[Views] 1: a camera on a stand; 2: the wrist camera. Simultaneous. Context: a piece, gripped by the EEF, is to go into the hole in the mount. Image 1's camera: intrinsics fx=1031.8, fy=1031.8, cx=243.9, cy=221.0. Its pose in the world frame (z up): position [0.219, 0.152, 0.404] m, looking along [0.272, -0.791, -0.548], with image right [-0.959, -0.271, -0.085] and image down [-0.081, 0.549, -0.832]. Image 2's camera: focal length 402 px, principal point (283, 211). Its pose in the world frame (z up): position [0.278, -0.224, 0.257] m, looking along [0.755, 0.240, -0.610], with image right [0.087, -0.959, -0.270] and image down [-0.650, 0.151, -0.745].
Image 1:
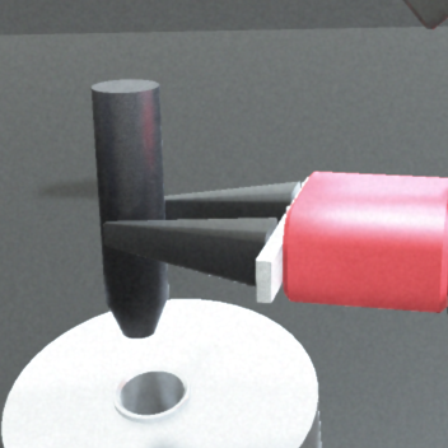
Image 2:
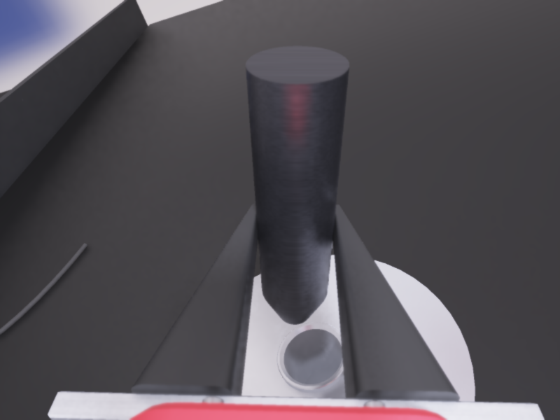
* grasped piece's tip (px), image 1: (138, 332)
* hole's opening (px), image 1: (151, 389)
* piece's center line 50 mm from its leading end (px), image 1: (133, 228)
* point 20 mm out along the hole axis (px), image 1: (145, 357)
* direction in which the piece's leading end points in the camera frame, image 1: [0.02, 0.95, 0.32]
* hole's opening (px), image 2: (311, 353)
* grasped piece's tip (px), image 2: (294, 310)
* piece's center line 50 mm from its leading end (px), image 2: (295, 230)
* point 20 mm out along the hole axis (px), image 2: (302, 331)
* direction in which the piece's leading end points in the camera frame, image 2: [0.01, 0.76, 0.65]
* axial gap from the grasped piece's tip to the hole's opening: 35.0 mm
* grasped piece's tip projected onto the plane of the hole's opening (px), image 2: (311, 351)
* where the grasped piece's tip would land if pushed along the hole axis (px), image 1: (149, 389)

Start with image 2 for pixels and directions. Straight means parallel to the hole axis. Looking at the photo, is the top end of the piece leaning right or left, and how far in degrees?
Right, 14°

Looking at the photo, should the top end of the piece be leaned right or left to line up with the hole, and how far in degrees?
Left, 14°

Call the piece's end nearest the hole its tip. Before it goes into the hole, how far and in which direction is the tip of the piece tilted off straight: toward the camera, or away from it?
6° away from the camera

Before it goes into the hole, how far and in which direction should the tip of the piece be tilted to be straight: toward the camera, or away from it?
6° toward the camera

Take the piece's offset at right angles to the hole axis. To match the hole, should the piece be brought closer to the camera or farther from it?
Closer

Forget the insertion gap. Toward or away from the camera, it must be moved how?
Toward the camera
